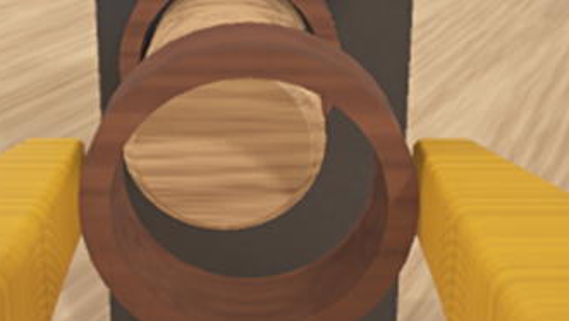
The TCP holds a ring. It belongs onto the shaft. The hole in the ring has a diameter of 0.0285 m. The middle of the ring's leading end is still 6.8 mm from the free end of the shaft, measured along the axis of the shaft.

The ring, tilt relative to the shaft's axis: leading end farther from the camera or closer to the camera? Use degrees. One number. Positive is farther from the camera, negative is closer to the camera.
1

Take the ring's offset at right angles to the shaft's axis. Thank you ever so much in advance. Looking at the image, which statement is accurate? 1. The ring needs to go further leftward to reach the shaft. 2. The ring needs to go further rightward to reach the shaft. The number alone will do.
1

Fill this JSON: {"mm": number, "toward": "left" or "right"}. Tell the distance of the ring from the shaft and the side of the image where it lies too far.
{"mm": 3.2, "toward": "right"}

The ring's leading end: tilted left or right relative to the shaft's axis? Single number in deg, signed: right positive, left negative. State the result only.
-1

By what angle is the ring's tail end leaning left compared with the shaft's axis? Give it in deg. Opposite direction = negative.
-1

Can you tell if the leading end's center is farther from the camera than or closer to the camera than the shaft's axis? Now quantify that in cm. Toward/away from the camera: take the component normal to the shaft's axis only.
0.16 cm closer

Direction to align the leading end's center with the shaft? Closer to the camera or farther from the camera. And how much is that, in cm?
0.16 cm farther
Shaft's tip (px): (222,147)
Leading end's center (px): (248,167)
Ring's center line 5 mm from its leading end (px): (248,192)
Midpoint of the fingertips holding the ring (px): (248,177)
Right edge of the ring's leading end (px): (402,175)
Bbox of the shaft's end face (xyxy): [135, 65, 310, 224]
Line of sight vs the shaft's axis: 30°
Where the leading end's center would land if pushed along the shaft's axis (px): (249,137)
